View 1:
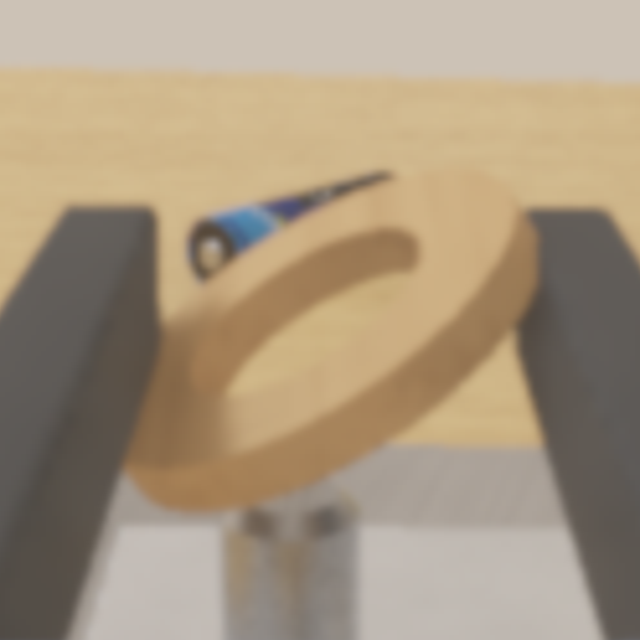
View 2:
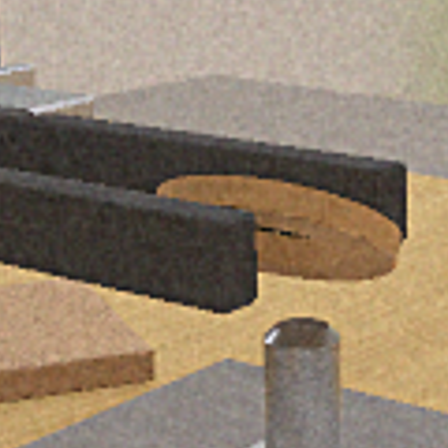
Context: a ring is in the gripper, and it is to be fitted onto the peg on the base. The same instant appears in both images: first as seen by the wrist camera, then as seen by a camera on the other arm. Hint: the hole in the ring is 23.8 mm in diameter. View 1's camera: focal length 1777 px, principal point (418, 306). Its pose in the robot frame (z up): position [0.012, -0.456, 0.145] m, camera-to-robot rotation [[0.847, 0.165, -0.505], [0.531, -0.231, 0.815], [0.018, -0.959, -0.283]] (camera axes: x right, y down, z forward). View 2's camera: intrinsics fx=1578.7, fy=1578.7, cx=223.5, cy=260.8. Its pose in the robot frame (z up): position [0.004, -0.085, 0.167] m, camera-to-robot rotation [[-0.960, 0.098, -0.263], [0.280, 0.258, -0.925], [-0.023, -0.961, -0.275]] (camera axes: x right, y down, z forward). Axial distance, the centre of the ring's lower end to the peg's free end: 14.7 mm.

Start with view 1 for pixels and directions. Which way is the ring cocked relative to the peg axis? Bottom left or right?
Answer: right
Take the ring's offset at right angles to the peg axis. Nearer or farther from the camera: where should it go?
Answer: farther
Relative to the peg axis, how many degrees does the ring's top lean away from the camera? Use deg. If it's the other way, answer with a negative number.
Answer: -9
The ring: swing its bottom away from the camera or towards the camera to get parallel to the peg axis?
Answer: towards
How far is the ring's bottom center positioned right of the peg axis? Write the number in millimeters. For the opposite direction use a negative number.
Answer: 4.0
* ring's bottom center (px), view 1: (334, 353)
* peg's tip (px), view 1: (290, 492)
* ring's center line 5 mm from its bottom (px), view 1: (305, 310)
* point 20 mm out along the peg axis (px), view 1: (290, 287)
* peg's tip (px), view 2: (301, 325)
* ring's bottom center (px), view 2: (272, 246)
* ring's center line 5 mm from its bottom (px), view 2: (277, 218)
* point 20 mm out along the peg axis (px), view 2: (300, 213)
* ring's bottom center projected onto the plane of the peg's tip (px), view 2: (273, 328)
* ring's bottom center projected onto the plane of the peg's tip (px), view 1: (333, 504)
